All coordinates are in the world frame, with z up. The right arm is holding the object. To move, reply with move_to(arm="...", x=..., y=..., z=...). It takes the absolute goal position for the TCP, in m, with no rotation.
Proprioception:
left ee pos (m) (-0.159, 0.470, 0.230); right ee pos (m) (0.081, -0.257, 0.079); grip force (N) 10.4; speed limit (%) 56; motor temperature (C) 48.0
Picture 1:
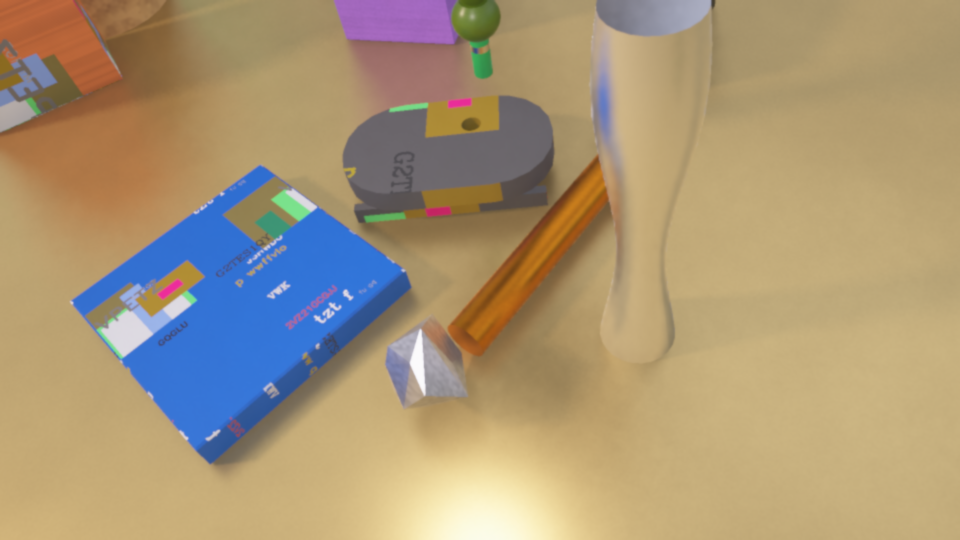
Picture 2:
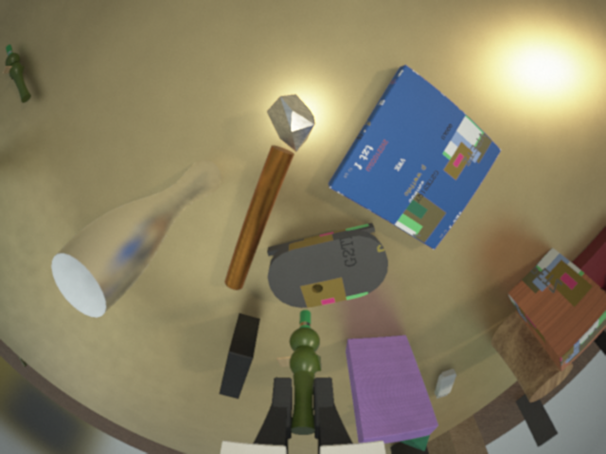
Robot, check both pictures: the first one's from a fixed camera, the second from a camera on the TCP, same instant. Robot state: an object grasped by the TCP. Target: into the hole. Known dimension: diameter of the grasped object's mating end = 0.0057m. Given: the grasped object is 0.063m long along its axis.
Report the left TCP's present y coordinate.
0.470

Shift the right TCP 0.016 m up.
move_to(arm="right", x=0.081, y=-0.257, z=0.095)
